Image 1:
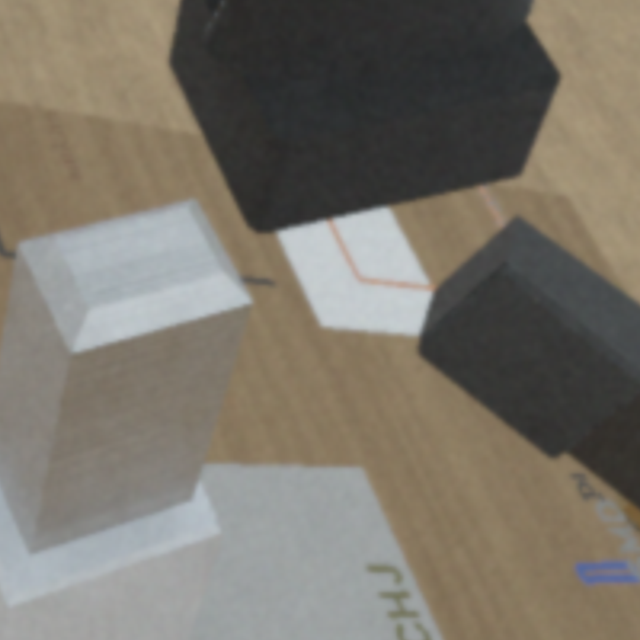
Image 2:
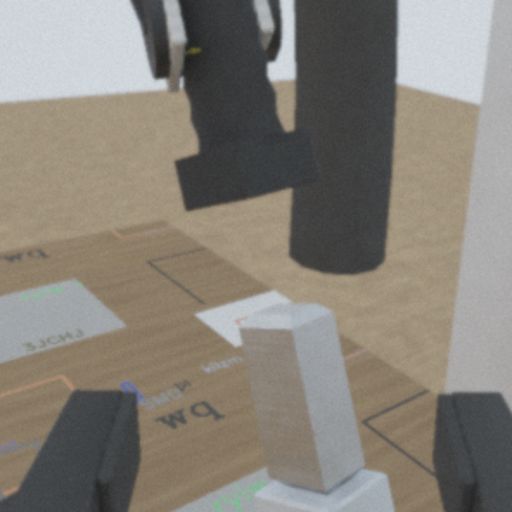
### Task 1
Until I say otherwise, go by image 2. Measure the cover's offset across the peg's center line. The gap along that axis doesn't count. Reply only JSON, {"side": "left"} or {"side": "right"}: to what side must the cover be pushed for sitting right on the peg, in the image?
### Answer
{"side": "right"}

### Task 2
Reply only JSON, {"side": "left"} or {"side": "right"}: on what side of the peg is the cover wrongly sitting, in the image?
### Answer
{"side": "left"}

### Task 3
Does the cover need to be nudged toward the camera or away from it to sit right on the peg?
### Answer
Away from it

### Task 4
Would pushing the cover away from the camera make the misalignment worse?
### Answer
No

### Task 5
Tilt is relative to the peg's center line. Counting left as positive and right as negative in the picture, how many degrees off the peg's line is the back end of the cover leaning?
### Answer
2°
